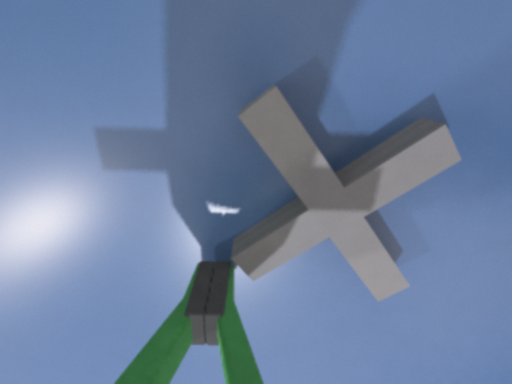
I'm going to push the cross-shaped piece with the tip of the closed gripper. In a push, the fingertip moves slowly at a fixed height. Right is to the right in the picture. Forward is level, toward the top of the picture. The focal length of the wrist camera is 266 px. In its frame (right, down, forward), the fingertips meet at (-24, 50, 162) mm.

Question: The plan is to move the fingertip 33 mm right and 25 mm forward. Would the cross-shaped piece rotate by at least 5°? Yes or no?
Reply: No
